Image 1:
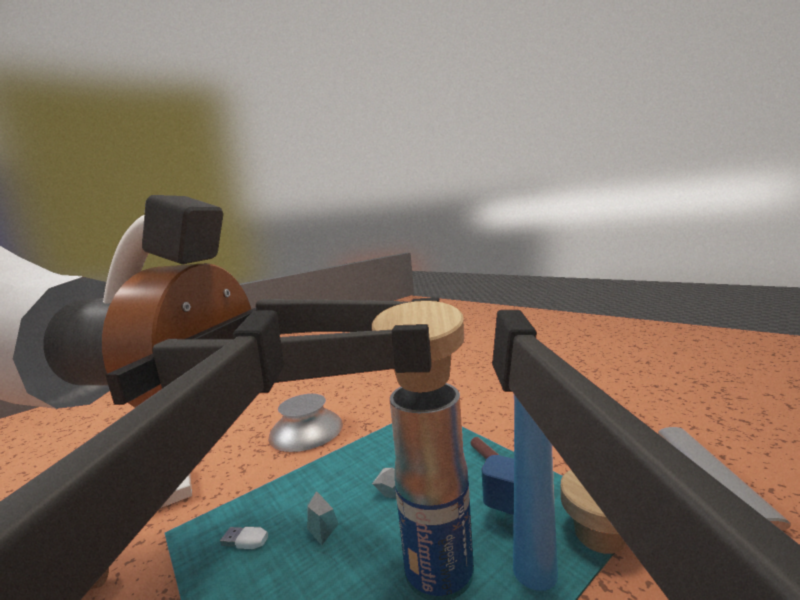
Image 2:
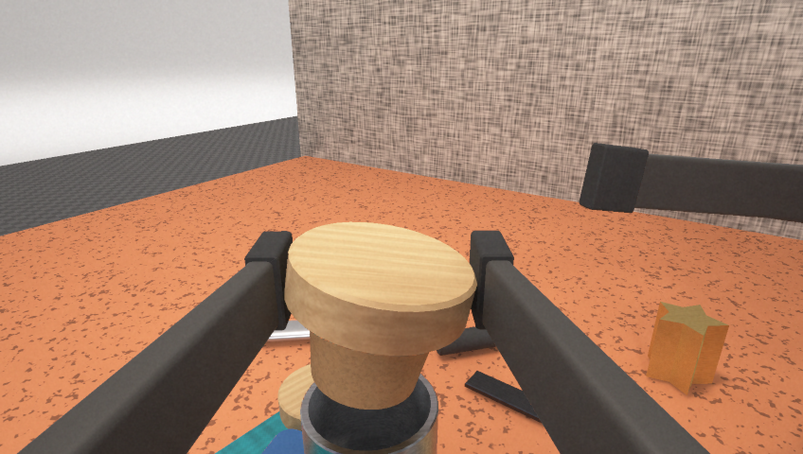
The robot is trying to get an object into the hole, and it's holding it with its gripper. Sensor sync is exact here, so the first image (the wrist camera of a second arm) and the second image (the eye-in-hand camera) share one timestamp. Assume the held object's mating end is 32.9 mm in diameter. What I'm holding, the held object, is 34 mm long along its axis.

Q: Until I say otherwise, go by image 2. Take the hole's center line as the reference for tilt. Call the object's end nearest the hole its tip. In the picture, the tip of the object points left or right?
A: left
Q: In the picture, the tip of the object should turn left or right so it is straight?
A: right
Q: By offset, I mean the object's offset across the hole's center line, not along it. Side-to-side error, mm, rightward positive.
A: -1.2 mm
